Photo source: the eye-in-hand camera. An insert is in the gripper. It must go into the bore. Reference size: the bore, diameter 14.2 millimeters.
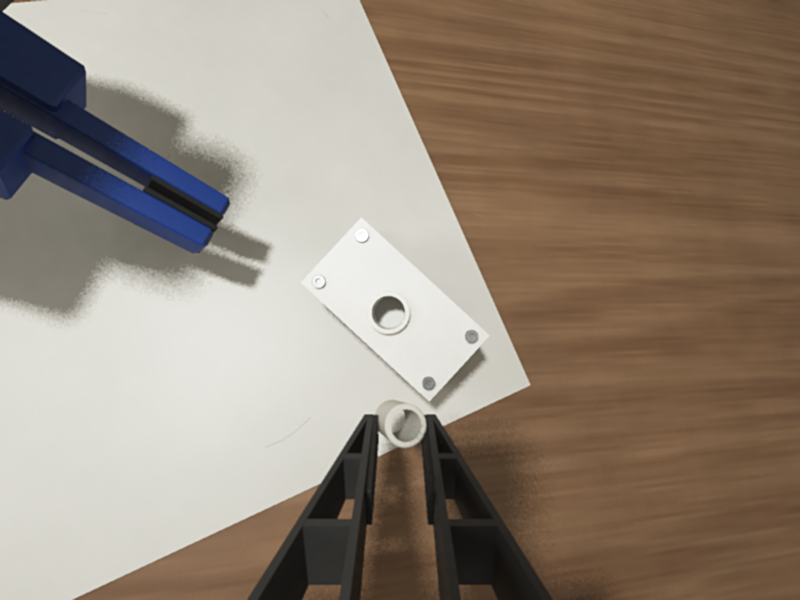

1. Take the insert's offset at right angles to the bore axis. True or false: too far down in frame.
True
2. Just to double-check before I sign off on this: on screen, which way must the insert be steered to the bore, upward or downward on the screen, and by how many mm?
Upward, 40.5 mm
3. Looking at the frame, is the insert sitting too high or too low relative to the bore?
Too low
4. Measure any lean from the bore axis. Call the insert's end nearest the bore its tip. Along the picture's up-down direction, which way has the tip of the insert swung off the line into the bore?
Downward
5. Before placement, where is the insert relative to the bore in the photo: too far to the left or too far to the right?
It's too far to the right.
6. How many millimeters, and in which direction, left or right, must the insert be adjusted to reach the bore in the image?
1.7 mm, left
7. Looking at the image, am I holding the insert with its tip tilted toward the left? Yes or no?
Yes
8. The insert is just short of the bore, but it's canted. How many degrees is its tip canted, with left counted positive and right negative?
+13°
